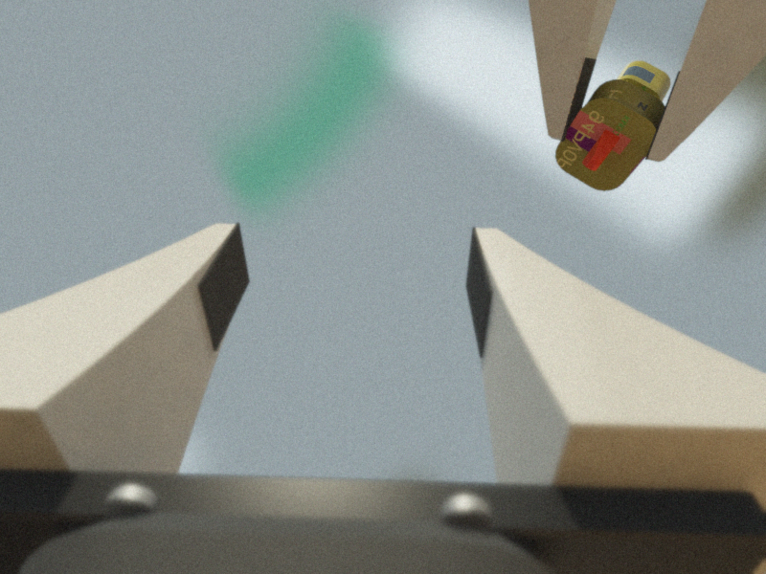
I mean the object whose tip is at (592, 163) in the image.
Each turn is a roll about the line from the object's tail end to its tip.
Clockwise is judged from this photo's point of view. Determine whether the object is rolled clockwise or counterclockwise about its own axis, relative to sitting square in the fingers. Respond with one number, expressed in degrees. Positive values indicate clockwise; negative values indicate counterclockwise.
+20

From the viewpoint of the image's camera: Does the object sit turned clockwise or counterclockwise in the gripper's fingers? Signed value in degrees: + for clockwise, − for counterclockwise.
+20

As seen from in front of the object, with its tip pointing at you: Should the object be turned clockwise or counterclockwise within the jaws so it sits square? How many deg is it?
counterclockwise, 20°

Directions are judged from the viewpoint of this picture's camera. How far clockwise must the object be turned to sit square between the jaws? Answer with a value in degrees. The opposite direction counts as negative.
-20
